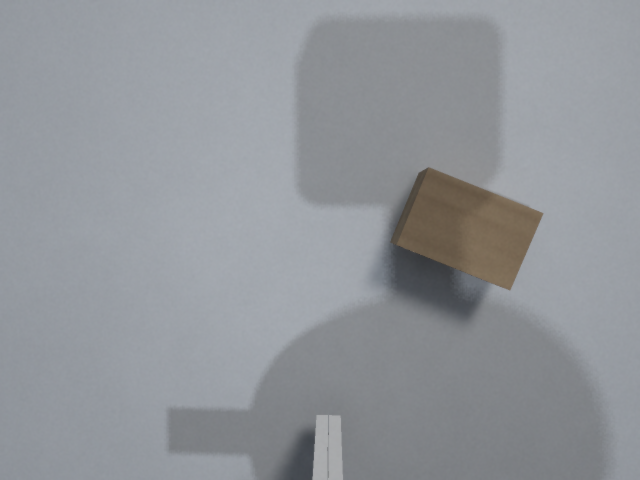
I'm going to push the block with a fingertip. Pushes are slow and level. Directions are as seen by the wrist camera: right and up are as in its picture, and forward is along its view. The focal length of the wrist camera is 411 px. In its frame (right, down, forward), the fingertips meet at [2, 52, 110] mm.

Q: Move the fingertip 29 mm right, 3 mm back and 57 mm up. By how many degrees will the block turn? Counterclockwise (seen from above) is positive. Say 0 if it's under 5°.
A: -39
